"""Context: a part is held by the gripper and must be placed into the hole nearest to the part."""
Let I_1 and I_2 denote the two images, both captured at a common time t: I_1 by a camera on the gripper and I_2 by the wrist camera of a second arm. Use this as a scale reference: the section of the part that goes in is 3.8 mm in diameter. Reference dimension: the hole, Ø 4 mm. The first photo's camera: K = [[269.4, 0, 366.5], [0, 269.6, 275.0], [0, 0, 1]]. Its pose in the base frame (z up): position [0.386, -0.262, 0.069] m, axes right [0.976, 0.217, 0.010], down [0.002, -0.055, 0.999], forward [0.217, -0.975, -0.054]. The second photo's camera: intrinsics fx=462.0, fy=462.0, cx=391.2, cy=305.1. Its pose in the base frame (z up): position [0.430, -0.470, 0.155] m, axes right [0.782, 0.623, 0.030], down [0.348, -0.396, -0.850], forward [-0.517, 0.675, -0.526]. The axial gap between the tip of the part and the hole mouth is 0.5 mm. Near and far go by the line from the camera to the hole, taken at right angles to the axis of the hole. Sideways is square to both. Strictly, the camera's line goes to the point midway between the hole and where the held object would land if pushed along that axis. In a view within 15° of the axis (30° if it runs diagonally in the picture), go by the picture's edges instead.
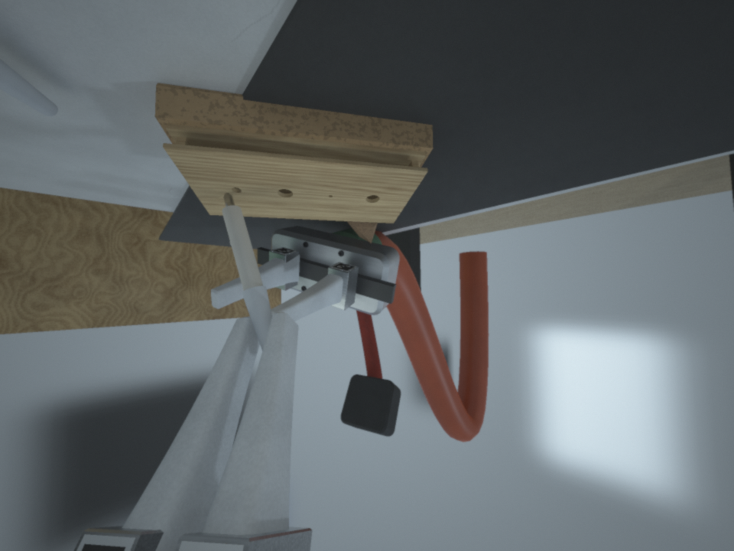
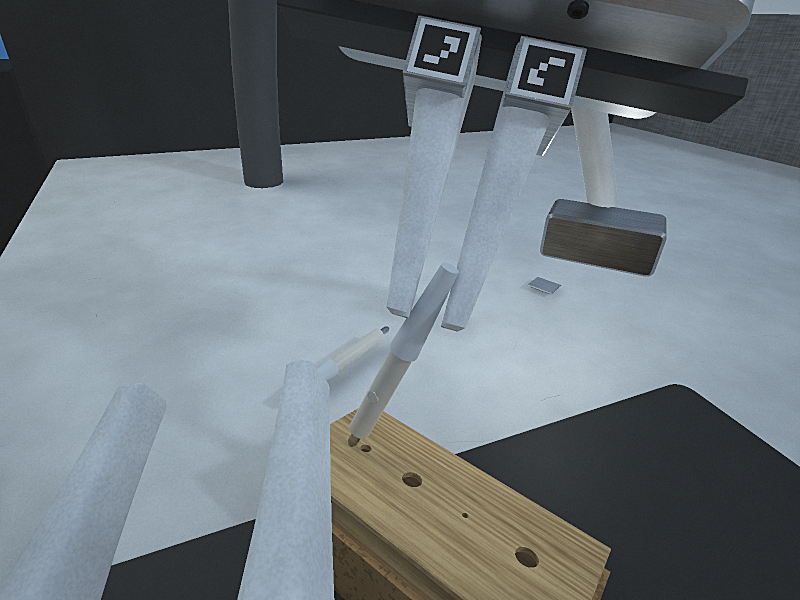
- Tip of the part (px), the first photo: (227, 194)
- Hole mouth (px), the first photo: (236, 190)
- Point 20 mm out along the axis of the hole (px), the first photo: (233, 232)
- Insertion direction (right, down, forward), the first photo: [-0.06, -0.96, 0.27]
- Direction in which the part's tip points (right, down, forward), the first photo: [-0.34, -0.92, 0.20]
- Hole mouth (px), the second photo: (365, 448)
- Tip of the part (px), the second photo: (351, 444)
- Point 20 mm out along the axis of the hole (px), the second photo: (374, 400)
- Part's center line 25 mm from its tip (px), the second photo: (378, 396)
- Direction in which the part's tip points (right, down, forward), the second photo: [-0.39, 0.77, 0.50]
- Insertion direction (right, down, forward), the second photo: [-0.17, 0.92, 0.36]
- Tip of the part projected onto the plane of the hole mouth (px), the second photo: (351, 445)
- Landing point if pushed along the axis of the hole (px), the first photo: (227, 193)
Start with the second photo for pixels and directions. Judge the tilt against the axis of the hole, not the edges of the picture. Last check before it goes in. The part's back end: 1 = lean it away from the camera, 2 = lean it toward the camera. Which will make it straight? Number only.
1
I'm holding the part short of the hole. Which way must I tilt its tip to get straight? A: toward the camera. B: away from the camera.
A
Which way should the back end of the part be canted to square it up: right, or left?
It should be canted left.
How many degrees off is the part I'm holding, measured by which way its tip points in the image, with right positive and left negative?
-14.2°
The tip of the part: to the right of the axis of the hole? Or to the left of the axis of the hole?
Left
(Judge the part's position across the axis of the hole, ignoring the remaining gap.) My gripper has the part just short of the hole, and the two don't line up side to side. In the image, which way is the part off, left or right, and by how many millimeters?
Left, 5 mm
